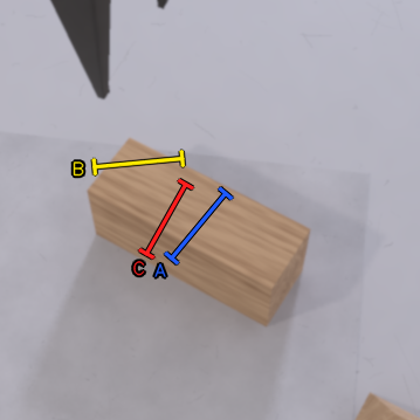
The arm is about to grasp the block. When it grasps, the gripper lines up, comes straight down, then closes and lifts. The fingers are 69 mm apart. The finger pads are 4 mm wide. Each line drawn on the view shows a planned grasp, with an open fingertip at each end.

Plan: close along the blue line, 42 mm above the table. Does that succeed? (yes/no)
yes
